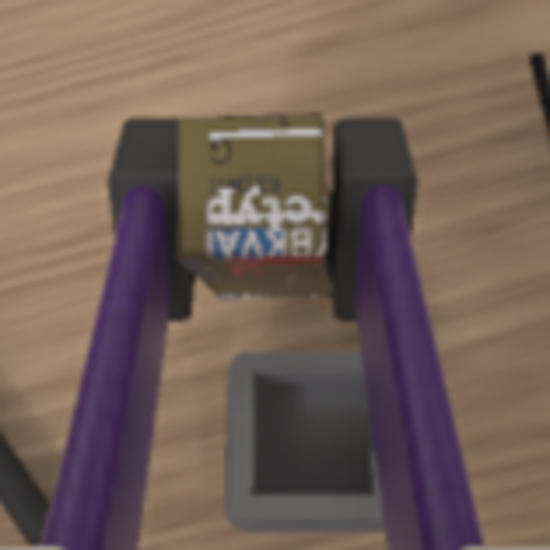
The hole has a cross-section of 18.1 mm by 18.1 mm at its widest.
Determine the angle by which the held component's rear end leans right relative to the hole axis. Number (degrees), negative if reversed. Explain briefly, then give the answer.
Tip at (275, 244)
30 mm back along its center line: (254, 194)
If it were straight, that would be at (265, 168)
The difference has a component of 10.8 px left
At about 8.38 px/mm, that's 10.8 / 8.38 = 1.3 mm
Its rear end leans asin(1.3 / 30) = 2° that way, so its tip points right
So: -2

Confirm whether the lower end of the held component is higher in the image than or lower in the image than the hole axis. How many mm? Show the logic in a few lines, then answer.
Tip at (275, 244), hole at (311, 432)
Gap along the axis ≈ 7.3 mm
Pushed straight in, it lands at (276, 258)
Its miss has a component of 174.9 px up in the image
Scale that way ≈ 6.38 px/mm
Offset = 174.9 / 6.38 = 27.4 mm
So: Higher, 27.4 mm

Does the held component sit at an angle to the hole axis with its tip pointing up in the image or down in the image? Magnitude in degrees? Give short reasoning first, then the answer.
Tip at (275, 244)
30 mm back along its center line: (254, 194)
If it were straight, that would be at (265, 168)
The difference has a component of 25.3 px down in the image
At about 7.81 px/mm, that's 25.3 / 7.81 = 3.2 mm
Its rear end leans asin(3.2 / 30) = 6° that way, so its tip points up in the image
So: Up, 6°
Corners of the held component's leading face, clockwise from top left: (225, 196), (324, 194), (326, 293), (225, 294)
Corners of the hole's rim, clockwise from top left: (252, 372), (370, 372), (374, 495), (251, 495)
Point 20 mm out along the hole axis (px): (312, 417)
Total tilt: 7°
